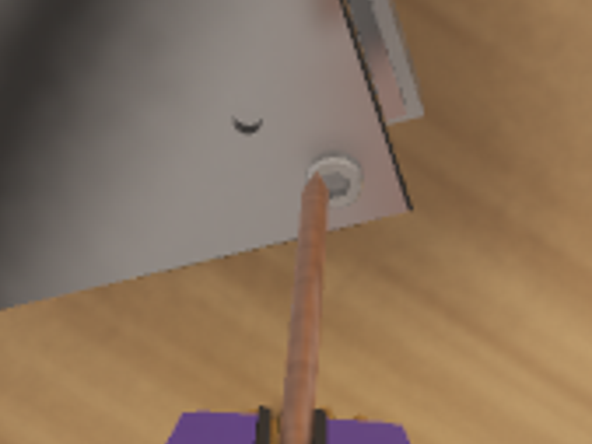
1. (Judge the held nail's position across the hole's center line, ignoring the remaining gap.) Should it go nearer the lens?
No
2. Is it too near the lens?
Yes
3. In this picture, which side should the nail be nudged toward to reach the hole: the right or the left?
It should be nudged toward the left.
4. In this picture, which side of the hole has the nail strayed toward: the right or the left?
It has strayed toward the right.
